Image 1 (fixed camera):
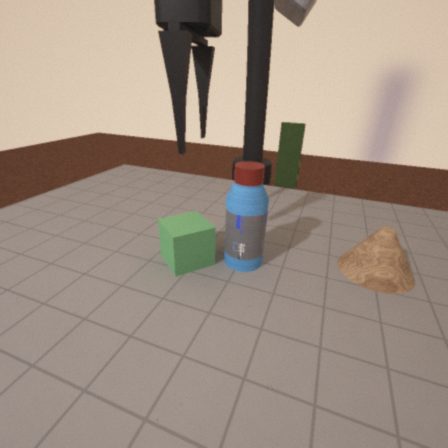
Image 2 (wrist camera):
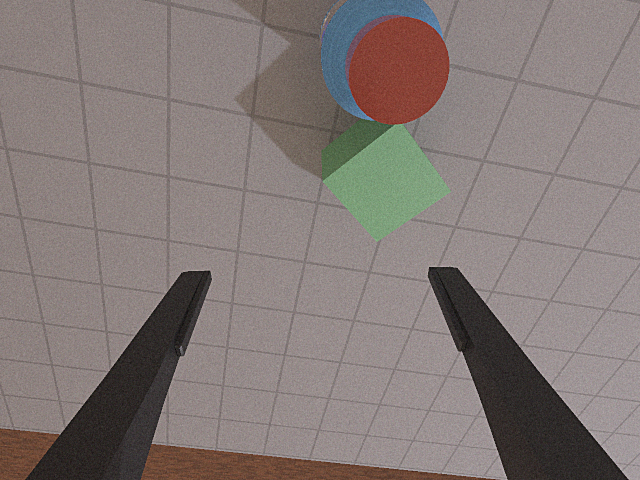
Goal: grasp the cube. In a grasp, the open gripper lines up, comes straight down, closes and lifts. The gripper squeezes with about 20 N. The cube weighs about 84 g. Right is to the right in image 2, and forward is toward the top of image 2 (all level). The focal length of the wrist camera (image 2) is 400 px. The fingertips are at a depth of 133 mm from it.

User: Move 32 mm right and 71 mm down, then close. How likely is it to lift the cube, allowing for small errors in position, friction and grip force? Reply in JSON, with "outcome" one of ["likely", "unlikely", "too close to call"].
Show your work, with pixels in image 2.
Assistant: Open fingertips: (310, 188) and (458, 186)
Their height above the table: 47 mm
Way in: clear.
Between the pads: nothing. They close 2 mm short of it.
Answer: {"outcome": "unlikely"}

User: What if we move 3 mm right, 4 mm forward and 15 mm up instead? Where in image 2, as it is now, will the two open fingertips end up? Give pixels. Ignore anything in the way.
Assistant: (208, 292) and (453, 288)

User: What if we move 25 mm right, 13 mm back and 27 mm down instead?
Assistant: (292, 260) and (468, 257)
